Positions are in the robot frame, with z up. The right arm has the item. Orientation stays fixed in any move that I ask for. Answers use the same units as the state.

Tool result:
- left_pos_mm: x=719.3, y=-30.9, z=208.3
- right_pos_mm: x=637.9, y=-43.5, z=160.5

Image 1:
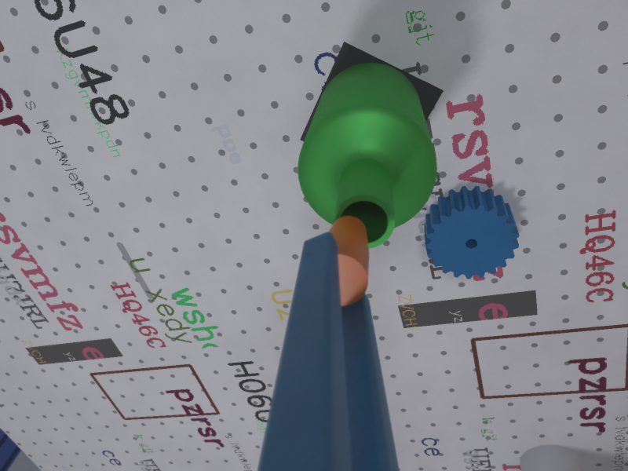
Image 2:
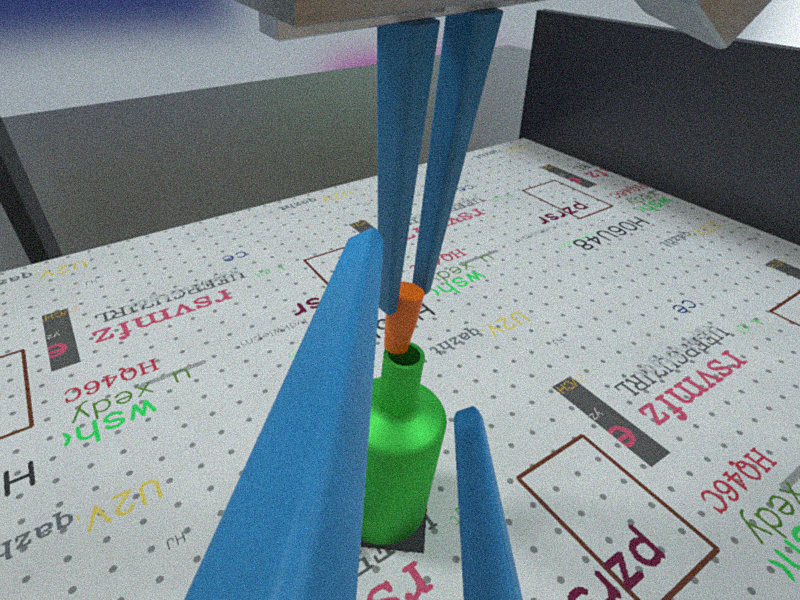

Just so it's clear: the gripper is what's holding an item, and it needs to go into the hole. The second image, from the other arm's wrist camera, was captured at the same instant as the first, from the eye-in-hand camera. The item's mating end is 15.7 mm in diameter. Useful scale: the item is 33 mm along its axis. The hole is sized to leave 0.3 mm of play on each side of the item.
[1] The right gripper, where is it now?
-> x=637.9, y=-43.5, z=160.5
